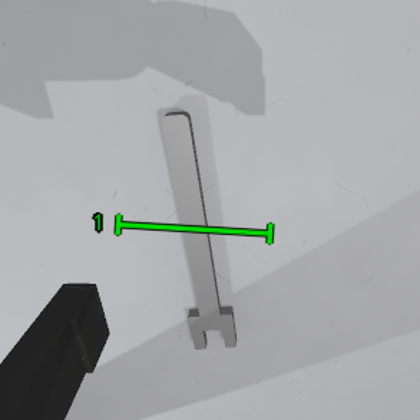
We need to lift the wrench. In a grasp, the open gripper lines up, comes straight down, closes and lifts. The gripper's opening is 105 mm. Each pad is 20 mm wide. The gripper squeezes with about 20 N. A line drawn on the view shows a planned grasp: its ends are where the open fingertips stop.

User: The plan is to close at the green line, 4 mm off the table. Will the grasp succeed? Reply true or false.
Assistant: true
